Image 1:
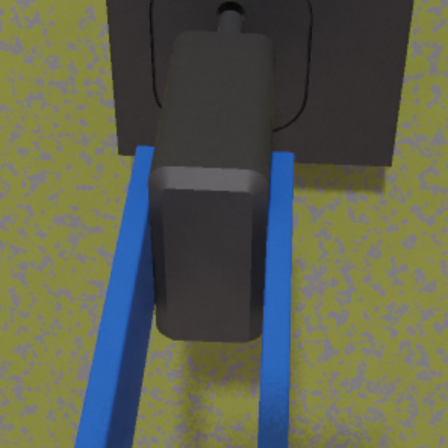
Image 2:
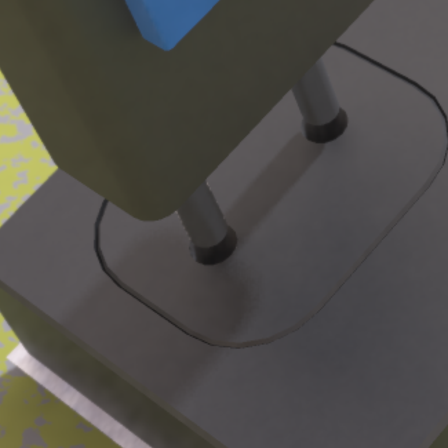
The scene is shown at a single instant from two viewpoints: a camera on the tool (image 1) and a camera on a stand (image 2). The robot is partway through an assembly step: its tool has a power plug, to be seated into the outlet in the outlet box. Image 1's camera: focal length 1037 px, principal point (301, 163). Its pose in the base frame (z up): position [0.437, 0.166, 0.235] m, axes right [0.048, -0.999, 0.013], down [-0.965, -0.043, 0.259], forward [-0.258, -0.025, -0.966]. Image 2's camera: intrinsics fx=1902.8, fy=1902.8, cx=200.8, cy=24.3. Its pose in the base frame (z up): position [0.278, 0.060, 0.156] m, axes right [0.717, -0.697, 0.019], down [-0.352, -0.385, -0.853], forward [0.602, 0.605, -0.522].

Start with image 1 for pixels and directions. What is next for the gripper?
It's lined up and straight, so slide it straight in.
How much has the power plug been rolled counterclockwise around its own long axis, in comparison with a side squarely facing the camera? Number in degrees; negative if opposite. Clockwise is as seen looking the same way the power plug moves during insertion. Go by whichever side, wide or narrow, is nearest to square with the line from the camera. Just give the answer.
4.8
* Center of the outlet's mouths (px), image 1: (230, 55)
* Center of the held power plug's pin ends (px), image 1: (230, 60)
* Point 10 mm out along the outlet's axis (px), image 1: (227, 84)
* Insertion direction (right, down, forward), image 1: [0.01, -0.64, 0.77]
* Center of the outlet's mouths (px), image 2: (269, 182)
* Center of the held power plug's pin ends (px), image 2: (266, 171)
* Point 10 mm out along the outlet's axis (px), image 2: (245, 129)
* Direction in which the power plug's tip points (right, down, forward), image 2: [0.28, 0.63, 0.72]
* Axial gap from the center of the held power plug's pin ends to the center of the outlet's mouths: 2.1 mm
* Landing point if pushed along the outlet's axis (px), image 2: (271, 182)
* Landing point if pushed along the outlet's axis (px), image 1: (231, 54)
